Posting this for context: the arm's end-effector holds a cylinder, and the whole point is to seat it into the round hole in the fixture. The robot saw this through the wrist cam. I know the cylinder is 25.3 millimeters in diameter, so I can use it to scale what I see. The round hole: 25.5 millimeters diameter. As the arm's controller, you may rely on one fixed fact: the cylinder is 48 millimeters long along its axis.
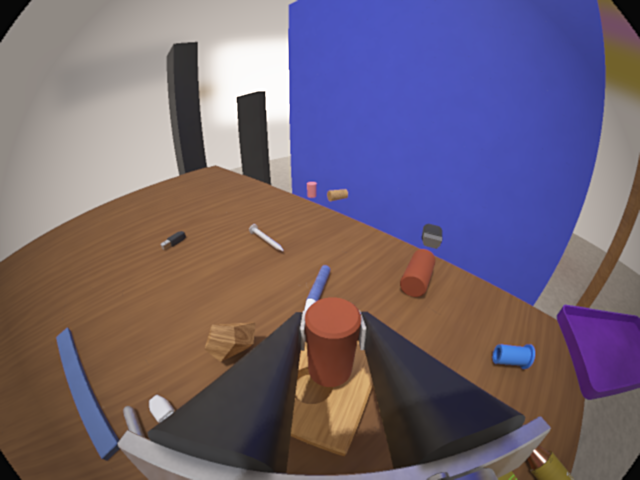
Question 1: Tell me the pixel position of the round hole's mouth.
(311, 384)

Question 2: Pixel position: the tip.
(330, 369)

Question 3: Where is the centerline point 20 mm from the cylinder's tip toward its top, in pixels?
(331, 350)

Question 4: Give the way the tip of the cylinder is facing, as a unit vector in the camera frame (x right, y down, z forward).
[0.00, 0.87, 0.50]

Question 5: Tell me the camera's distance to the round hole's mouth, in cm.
14.6 cm

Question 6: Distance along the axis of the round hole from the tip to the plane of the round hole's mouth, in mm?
6 mm

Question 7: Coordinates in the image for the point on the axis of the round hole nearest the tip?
(311, 380)

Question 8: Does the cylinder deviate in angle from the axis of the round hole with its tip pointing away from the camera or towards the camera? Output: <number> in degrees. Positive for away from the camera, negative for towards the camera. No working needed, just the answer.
-3

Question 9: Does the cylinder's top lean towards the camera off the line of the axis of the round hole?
no

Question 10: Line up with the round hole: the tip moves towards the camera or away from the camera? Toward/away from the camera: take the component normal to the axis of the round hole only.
towards
